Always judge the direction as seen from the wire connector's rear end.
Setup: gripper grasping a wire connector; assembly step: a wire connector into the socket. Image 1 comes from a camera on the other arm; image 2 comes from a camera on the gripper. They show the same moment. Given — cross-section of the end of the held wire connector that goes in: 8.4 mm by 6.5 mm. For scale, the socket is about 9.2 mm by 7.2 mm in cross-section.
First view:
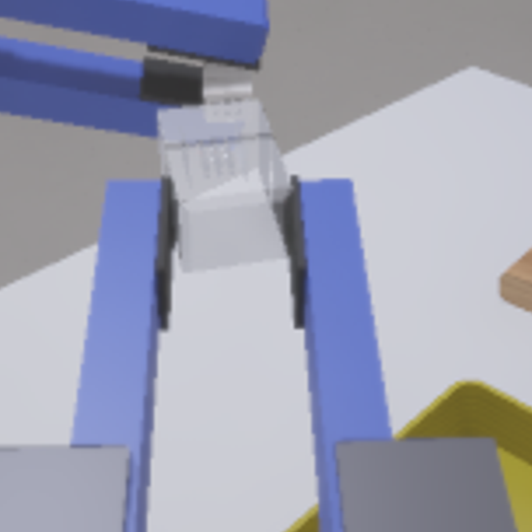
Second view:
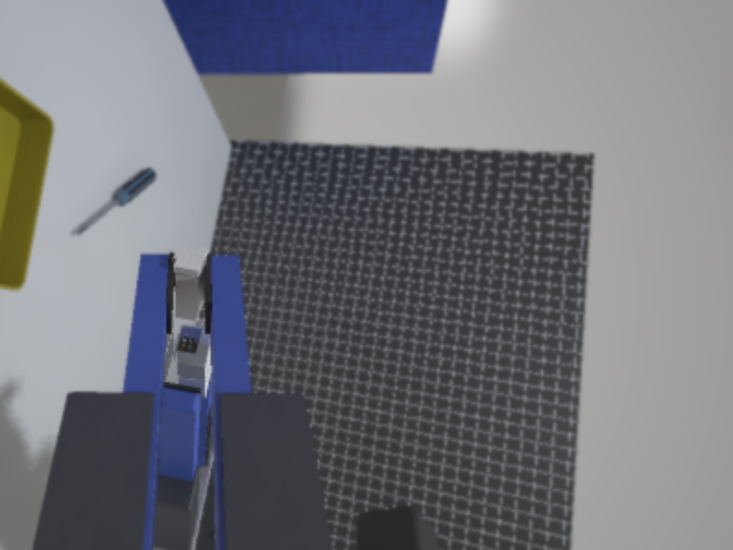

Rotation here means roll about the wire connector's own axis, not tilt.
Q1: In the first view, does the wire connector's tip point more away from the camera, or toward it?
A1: toward

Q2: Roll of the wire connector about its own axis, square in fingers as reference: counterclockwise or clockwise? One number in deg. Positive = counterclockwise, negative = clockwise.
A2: -15
